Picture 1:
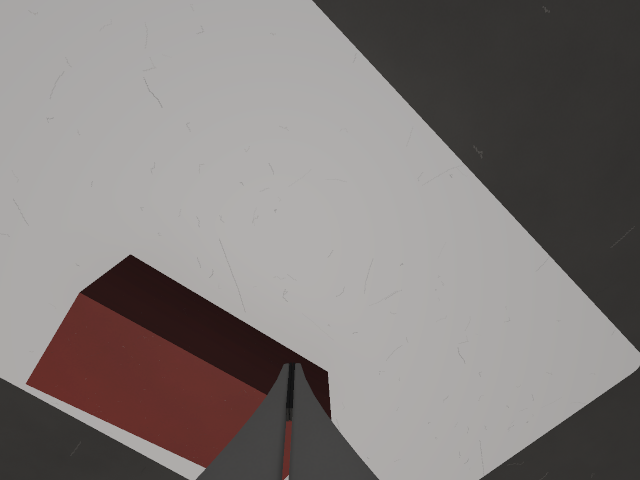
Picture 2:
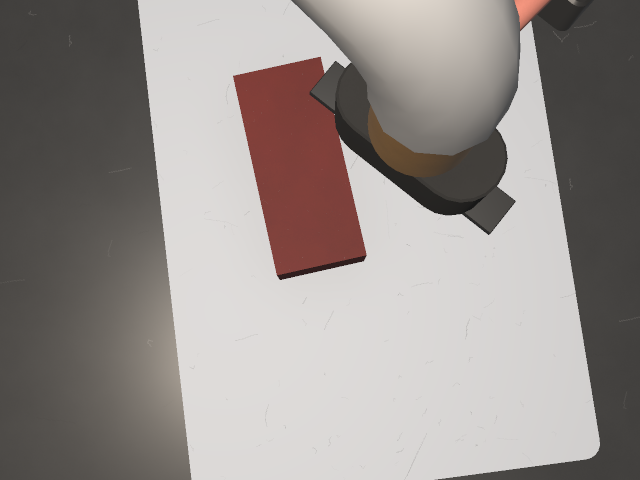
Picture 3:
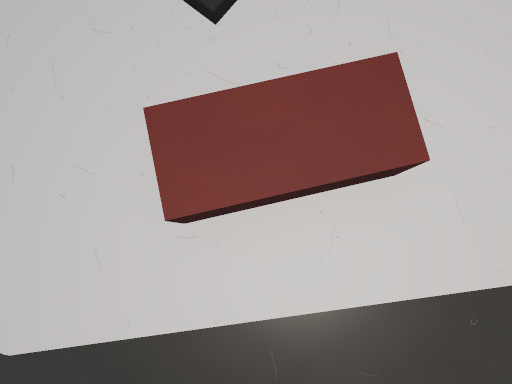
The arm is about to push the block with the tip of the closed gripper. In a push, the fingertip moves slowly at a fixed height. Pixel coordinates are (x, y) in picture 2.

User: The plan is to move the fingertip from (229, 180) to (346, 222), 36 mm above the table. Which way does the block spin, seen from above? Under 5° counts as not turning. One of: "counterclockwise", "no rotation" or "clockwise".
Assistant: counterclockwise
